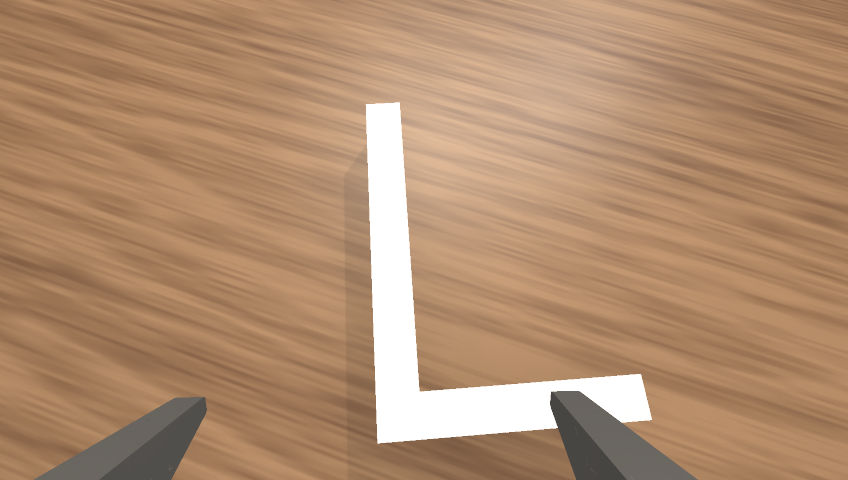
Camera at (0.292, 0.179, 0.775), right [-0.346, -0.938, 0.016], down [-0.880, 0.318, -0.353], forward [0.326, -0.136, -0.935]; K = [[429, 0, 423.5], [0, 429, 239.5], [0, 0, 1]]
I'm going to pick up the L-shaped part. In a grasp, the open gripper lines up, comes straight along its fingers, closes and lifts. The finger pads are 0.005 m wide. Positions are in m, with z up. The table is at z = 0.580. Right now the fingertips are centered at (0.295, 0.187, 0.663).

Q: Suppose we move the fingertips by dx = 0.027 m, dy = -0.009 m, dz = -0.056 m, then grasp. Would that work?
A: Yes.
